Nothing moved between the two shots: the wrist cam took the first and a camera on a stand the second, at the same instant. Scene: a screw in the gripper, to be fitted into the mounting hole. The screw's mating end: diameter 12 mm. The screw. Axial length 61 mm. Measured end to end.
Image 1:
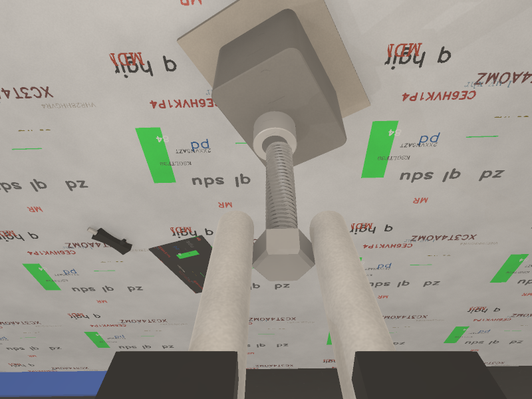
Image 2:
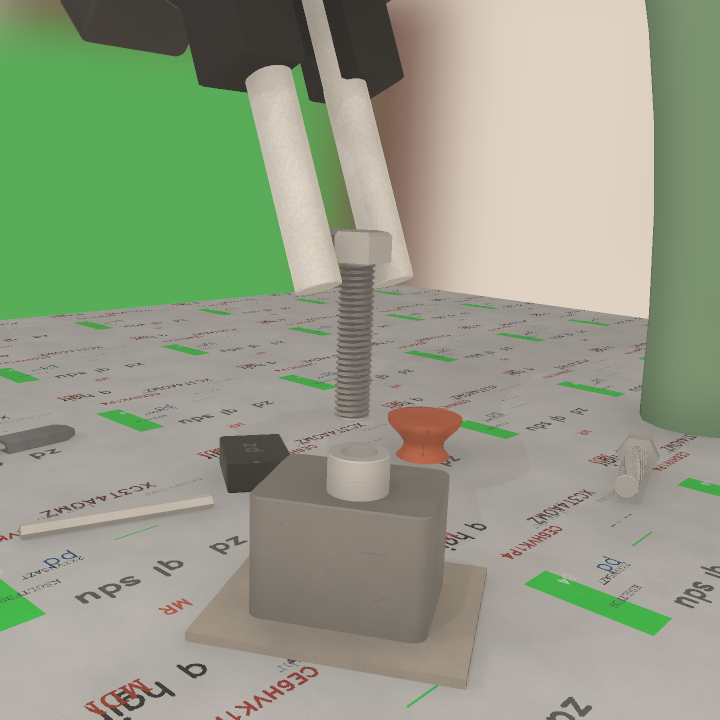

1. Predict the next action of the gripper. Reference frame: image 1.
Move the screw 1.8 mm left and 5.3 mm away from the camera. Then push it straight in.
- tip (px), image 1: [279, 151]
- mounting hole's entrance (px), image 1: [274, 145]
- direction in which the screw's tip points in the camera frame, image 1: [0.00, -0.73, 0.68]
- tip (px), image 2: [351, 416]
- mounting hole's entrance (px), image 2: [359, 451]
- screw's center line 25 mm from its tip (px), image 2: [354, 342]
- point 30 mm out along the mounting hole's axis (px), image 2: [362, 362]
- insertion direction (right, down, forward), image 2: [-0.04, 0.98, 0.22]
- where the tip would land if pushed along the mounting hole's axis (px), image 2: [350, 446]
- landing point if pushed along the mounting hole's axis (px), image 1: [278, 136]
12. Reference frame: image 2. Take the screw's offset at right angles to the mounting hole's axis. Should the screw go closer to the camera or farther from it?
Closer
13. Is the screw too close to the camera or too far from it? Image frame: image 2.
Too far
